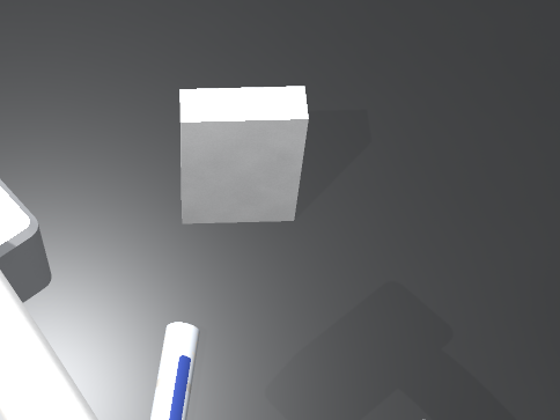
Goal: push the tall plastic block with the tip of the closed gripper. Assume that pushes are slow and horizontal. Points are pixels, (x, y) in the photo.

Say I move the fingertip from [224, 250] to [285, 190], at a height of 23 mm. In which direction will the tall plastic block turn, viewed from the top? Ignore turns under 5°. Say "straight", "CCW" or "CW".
CCW
